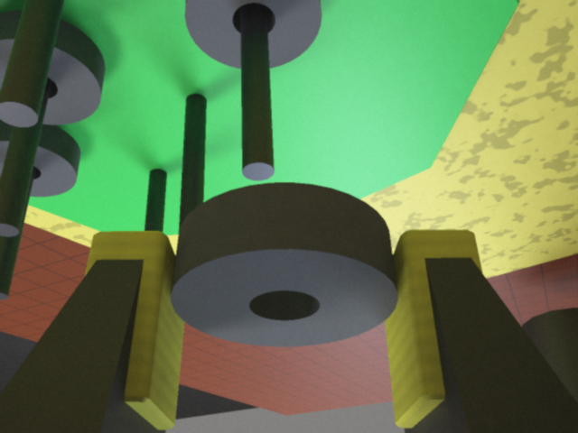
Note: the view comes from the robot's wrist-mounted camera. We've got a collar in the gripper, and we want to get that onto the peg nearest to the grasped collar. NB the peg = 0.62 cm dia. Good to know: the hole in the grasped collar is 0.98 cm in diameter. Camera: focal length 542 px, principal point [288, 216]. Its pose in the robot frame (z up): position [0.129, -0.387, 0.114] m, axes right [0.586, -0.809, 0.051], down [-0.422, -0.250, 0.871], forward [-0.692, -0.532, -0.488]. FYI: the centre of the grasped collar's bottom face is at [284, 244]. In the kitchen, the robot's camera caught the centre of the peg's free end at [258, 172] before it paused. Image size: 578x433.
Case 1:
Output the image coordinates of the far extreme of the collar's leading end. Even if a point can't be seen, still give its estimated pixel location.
[284, 291]
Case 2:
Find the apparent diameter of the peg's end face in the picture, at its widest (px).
32 px
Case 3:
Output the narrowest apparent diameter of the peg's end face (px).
18 px
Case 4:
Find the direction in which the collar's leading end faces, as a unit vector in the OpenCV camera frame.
[-0.01, -0.83, 0.56]
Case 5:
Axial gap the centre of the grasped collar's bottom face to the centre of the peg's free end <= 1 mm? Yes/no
no
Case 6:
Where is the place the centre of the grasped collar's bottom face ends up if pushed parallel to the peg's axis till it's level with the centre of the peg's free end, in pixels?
[278, 125]
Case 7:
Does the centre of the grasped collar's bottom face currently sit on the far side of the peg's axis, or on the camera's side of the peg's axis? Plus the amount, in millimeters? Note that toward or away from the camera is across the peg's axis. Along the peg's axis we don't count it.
camera's side, 13.7 mm
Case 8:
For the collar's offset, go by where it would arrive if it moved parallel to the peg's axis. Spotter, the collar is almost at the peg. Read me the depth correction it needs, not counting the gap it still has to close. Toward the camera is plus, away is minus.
-13.7 mm
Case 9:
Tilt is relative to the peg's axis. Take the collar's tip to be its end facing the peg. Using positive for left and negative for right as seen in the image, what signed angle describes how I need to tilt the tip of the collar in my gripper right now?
2.7°
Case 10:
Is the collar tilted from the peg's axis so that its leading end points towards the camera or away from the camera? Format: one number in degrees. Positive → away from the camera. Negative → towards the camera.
+4.8
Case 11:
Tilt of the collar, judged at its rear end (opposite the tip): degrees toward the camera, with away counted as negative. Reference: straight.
4.8°
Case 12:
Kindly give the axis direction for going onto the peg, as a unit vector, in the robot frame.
[0.00, 0.00, -1.00]
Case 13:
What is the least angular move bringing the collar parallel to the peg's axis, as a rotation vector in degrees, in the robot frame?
[5, -2, 0]
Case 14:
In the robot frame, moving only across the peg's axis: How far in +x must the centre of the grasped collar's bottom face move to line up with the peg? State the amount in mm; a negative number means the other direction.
-13.4
